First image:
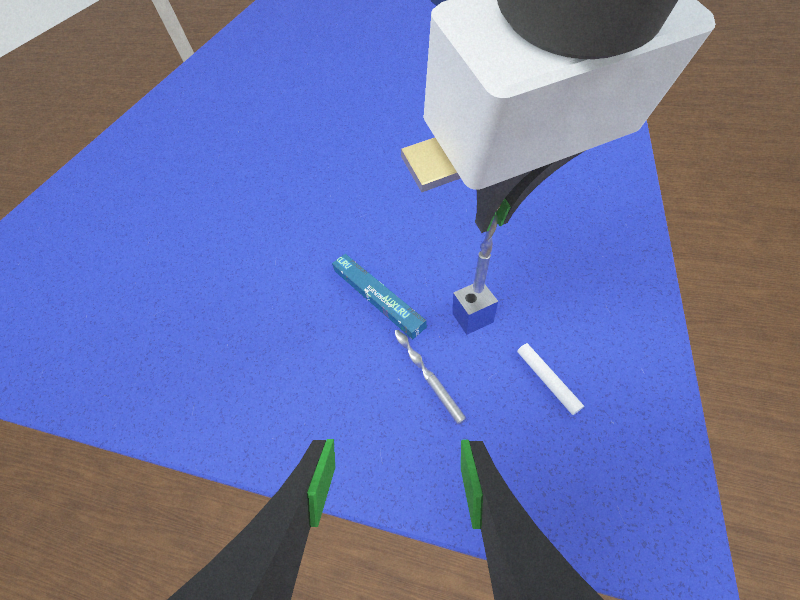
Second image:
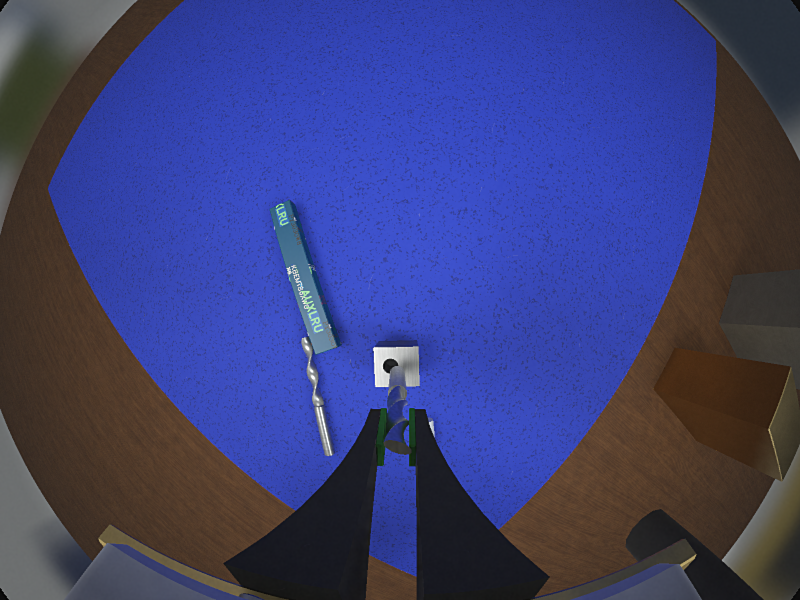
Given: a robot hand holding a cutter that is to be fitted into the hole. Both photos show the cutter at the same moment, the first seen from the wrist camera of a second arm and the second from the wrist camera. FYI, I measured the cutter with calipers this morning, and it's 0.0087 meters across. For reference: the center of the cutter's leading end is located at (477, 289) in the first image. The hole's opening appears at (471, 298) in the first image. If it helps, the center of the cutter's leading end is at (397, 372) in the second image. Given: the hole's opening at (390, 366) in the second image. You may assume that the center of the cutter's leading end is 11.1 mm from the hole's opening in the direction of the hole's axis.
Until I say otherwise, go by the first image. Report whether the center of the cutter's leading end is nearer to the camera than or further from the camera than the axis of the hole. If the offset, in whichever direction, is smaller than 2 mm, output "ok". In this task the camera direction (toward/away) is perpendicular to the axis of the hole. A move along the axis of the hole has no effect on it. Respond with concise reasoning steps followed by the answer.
The first image: leading end at (477, 289), hole at (471, 298)
The second image: leading end at (397, 372), hole at (390, 366)
Let g be the gap along the axis, d the offset away from the first image's camera, and s the offset to the right in the first image
s ≈ 4.7 mm
In the first image it looks 7.4 mm out along the axis: 0.58 g + 0.82 d - 0.01 s = 7.4
In the second image it looks 2.7 mm out along the axis: 0.21 g - 0.92 d + 0.33 s = 2.7
Solving: g = 11.0 mm, d = 1.3 mm
Final answer: ok

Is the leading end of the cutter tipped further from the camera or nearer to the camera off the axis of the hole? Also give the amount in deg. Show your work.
Leading end at (477, 289)
50 mm back along its center line: (486, 246)
If it were straight, that would be at (483, 247)
The difference has a component of 0.8 px further from the camera
At about 1.07 px/mm, that's 0.8 / 1.07 = 0.7 mm
Its rear end leans asin(0.7 / 50) = 1° that way, so its leading end points nearer to the camera
Final answer: Nearer, 1 degree

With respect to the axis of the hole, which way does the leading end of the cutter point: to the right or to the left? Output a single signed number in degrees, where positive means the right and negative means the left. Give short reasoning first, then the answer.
Leading end at (477, 289)
50 mm back along its center line: (486, 246)
If it were straight, that would be at (483, 247)
The difference has a component of 2.4 px to the right
At about 1.47 px/mm, that's 2.4 / 1.47 = 1.6 mm
Its rear end leans asin(1.6 / 50) = 2° that way, so its leading end points to the left
Final answer: -2
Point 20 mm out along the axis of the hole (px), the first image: (472, 283)
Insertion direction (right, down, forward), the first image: [0.09, 0.57, 0.82]
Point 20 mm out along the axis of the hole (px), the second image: (388, 373)
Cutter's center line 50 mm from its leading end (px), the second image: (397, 399)
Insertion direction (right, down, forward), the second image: [0.03, 0.01, 1.00]
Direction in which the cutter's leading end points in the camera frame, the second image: [-0.01, 0.00, 1.00]
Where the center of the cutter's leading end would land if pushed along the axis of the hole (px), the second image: (397, 368)
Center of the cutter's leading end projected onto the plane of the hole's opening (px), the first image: (476, 297)
